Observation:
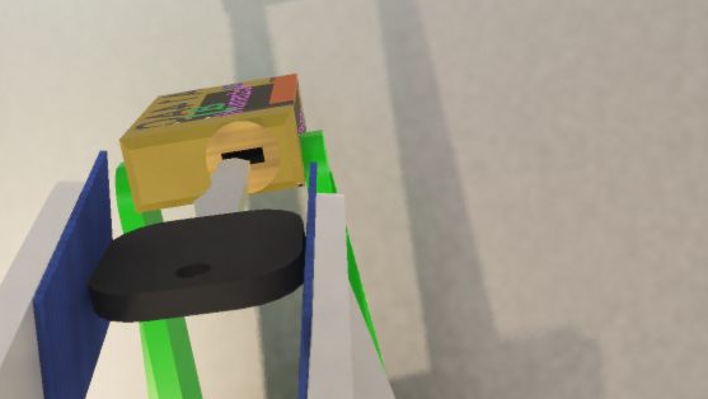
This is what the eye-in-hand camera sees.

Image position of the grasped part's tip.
(230, 165)

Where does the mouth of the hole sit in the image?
(243, 157)

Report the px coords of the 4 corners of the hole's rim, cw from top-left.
(220, 153), (262, 146), (265, 162), (224, 168)

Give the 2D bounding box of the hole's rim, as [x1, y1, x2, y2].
[220, 146, 265, 168]

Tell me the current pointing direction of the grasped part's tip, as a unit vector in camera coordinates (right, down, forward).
[-0.03, -0.32, 0.95]

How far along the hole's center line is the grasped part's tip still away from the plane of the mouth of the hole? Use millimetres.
Hard to tell from nearly end-on: about 5 to 23 mm. A side view would settle it.

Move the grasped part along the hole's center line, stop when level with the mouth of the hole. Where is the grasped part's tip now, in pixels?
(236, 149)

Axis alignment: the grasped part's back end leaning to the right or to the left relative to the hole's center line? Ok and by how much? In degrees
0°

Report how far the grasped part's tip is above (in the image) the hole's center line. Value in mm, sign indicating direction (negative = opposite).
+1.4

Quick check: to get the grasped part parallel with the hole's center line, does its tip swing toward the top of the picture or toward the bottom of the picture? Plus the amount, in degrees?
Down, 1°

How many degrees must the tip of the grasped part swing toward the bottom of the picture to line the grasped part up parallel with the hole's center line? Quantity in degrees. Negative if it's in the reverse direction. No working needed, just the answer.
+1

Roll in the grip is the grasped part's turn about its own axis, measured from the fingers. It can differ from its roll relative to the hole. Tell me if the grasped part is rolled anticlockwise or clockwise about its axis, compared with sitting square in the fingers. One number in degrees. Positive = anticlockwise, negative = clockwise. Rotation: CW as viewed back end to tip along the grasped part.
+11

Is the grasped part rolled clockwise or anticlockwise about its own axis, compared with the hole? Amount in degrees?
Clockwise, 2°

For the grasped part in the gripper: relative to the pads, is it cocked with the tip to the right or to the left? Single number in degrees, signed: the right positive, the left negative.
0

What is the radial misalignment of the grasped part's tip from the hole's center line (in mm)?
1.8 mm
